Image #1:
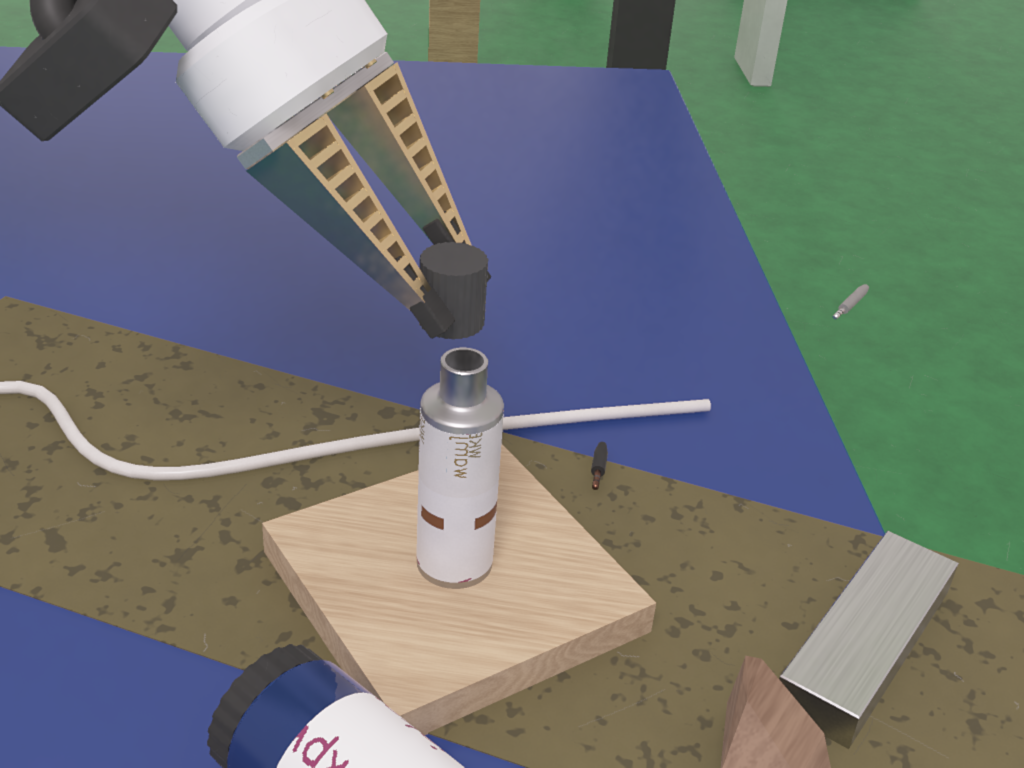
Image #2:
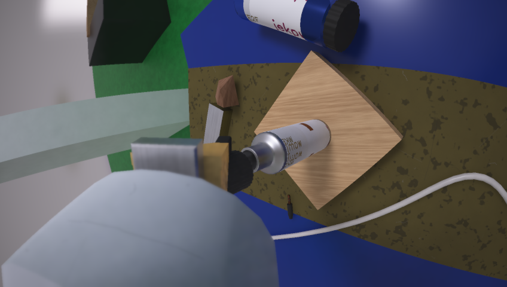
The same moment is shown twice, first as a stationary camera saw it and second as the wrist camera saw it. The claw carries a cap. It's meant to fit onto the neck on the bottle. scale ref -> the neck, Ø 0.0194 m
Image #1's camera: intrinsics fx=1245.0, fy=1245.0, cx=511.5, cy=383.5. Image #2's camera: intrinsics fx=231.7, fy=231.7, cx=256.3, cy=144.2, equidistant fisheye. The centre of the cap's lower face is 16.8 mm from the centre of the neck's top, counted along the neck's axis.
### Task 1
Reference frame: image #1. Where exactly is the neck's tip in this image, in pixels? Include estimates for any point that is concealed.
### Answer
(464, 360)

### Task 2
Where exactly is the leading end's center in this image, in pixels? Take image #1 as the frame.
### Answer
(451, 321)

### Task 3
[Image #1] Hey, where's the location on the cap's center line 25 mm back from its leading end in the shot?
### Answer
(453, 266)

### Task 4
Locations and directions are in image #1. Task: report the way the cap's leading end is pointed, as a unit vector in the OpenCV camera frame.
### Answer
[-0.06, 0.82, 0.57]

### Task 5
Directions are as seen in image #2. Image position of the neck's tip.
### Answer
(248, 160)

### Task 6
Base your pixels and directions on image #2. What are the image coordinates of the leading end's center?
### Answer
(238, 169)

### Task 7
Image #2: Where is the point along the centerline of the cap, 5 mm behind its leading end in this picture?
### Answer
(233, 171)

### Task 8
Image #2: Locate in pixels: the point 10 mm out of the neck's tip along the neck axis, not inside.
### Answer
(238, 164)

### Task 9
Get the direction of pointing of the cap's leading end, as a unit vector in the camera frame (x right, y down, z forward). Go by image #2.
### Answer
[0.65, -0.20, 0.73]

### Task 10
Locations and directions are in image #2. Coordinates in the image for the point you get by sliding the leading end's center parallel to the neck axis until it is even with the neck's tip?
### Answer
(255, 163)

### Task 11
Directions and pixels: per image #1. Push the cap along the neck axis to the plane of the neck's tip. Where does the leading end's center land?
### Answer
(450, 356)

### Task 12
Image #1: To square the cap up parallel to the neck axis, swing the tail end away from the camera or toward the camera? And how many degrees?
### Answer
0°

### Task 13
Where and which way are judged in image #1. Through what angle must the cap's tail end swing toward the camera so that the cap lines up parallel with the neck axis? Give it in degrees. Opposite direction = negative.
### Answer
0
